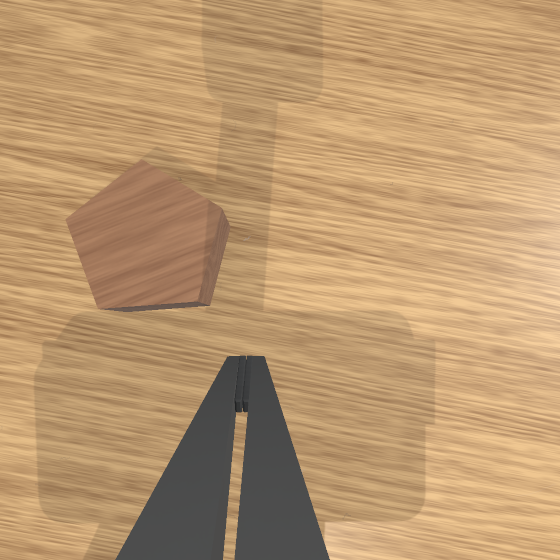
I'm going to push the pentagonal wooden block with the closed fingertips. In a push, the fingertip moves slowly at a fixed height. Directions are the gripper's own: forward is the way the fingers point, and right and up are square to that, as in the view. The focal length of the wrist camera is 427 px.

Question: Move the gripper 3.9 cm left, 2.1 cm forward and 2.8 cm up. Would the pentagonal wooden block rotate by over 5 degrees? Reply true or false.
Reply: true
